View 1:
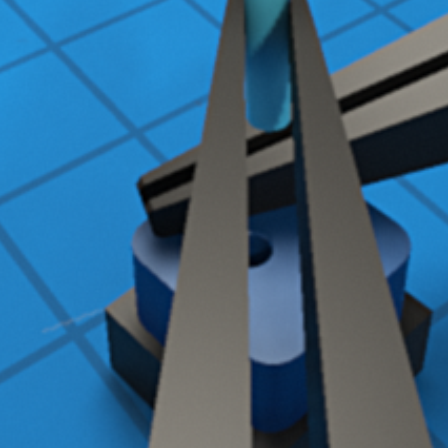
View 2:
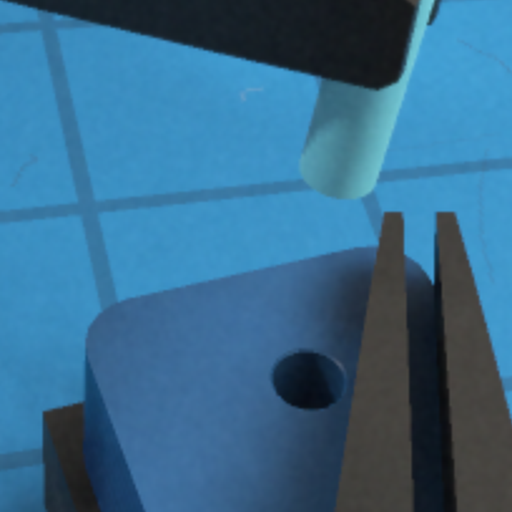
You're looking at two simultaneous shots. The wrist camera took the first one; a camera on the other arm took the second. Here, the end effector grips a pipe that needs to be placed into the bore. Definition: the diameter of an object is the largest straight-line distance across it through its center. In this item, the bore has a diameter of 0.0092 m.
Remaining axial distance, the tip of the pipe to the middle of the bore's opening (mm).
38.9 mm

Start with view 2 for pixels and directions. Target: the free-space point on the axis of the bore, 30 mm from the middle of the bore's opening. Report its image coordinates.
(338, 211)

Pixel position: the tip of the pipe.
(338, 171)

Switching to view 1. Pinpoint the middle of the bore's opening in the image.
(250, 249)

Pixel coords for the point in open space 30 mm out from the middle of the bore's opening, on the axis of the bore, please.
(252, 149)

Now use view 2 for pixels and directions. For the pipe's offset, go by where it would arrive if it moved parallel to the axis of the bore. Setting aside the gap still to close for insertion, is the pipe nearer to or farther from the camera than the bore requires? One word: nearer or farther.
nearer

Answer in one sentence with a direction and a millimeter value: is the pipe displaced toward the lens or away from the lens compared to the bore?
It is displaced 2.9 mm toward the lens.

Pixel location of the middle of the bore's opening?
(309, 378)

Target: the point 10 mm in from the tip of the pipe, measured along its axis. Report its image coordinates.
(358, 101)

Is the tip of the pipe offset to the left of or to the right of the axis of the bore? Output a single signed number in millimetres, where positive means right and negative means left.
-0.8

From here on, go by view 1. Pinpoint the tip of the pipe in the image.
(268, 117)

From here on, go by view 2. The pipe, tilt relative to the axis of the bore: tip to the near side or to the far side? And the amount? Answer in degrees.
Near side, 1°

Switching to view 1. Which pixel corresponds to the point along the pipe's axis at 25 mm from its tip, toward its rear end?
(265, 10)

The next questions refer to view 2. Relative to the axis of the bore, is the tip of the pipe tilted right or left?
Left

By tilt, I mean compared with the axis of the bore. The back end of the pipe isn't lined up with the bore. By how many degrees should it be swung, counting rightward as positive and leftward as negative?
-5°

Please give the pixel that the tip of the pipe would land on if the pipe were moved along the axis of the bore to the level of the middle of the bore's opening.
(299, 395)

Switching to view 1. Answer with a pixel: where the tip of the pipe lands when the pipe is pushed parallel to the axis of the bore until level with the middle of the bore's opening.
(264, 249)
